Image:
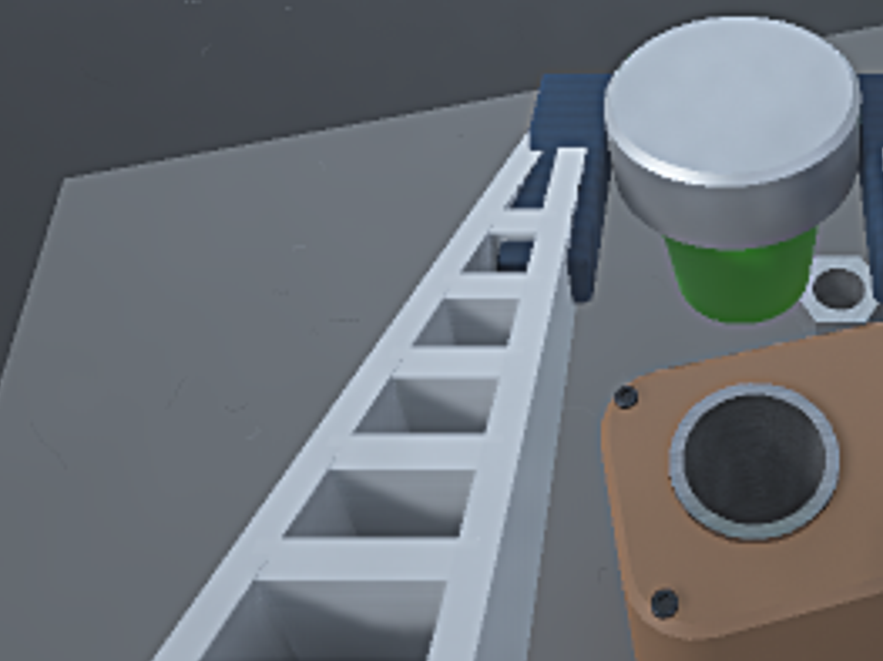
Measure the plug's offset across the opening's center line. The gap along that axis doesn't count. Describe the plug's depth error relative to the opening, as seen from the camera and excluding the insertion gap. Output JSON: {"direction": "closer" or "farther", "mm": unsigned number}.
{"direction": "farther", "mm": 4}

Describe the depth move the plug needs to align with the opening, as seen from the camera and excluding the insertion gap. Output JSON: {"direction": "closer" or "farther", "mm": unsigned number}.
{"direction": "closer", "mm": 4}

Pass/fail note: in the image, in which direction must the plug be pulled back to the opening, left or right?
Right
